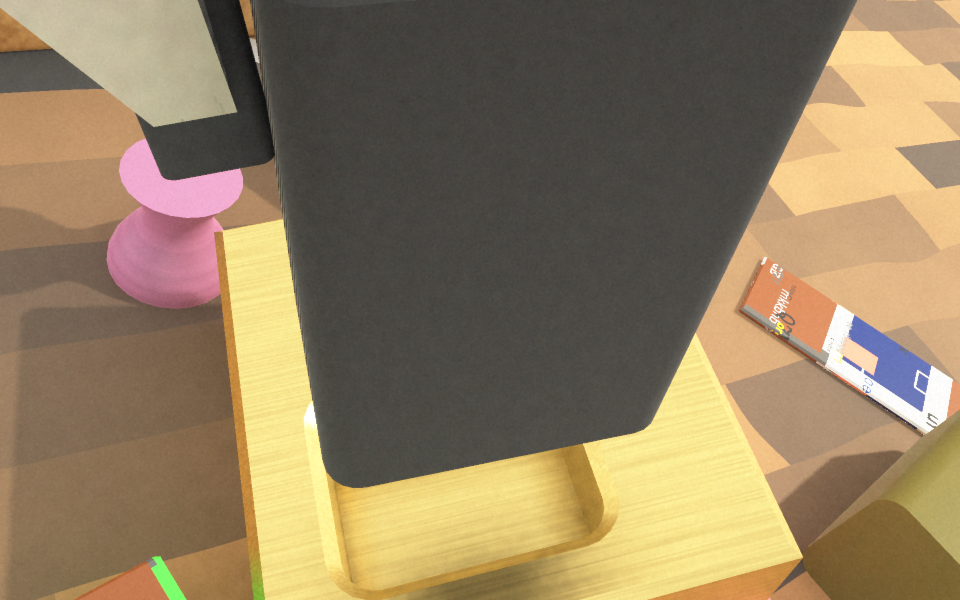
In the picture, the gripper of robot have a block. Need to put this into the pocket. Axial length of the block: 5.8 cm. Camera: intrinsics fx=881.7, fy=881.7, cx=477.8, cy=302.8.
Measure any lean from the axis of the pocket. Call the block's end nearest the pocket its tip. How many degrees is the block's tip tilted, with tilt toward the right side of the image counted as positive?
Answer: -5°
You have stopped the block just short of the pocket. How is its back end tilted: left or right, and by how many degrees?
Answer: Right, 5°
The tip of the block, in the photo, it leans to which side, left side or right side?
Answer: left
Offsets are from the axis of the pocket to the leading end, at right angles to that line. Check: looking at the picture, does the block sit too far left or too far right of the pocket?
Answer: Too far right
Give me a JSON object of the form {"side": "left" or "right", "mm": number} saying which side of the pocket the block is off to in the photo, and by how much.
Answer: {"side": "right", "mm": 2.4}
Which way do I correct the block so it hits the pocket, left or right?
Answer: left
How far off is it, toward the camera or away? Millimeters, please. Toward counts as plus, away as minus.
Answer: +4.5 mm
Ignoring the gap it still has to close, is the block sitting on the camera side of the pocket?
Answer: Yes
